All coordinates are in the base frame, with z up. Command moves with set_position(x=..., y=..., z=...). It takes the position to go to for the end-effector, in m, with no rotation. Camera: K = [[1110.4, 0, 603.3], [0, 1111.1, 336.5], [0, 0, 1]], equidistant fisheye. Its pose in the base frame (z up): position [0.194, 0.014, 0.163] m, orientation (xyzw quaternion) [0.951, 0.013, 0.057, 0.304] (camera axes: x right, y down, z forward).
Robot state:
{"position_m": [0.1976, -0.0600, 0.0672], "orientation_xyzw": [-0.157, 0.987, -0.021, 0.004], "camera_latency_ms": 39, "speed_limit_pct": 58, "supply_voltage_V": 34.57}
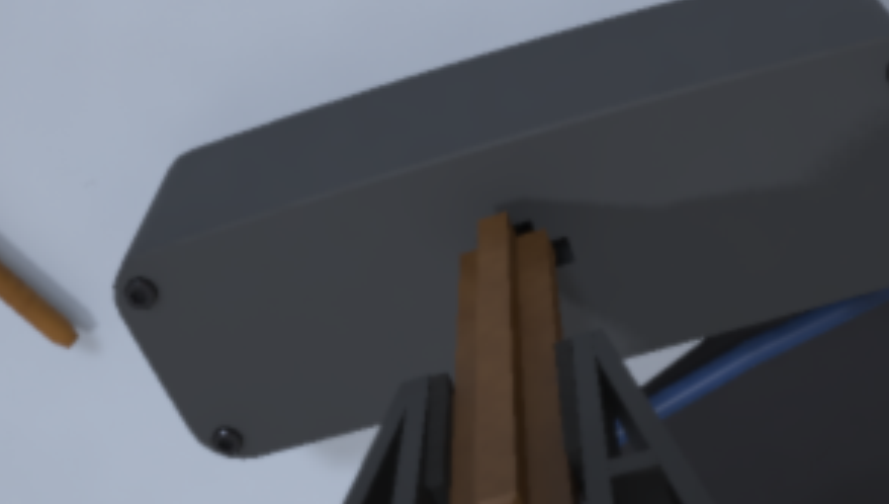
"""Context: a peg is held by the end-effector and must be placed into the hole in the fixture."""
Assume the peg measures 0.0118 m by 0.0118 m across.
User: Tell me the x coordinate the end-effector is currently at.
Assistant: 0.1976 m

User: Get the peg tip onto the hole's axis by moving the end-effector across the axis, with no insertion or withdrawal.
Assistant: set_position(x=0.2007, y=-0.0639, z=0.0672)

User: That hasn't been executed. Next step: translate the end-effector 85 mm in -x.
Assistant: set_position(x=0.1126, y=-0.0600, z=0.0672)
